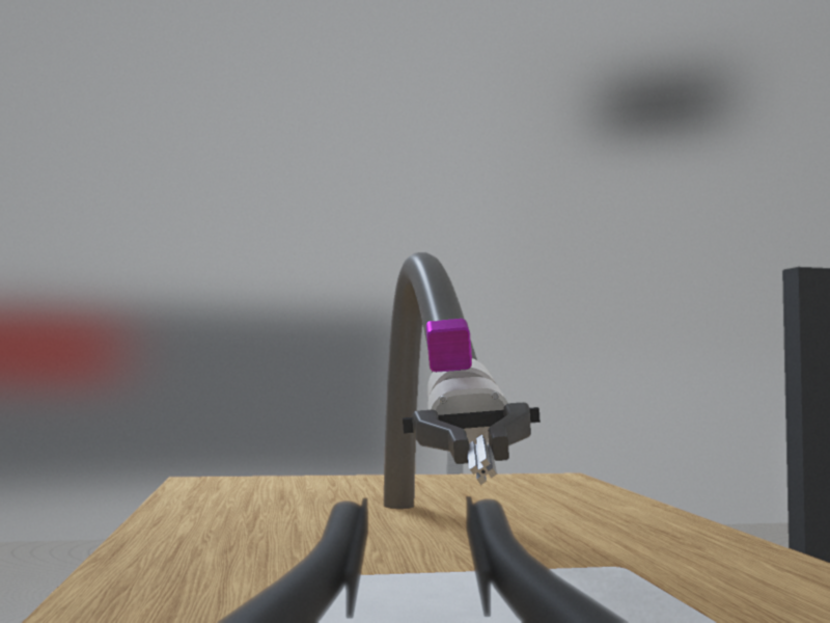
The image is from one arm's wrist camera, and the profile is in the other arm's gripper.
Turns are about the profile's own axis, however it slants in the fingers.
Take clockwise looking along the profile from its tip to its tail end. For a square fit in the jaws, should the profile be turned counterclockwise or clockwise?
clockwise
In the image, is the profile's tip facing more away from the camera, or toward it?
toward
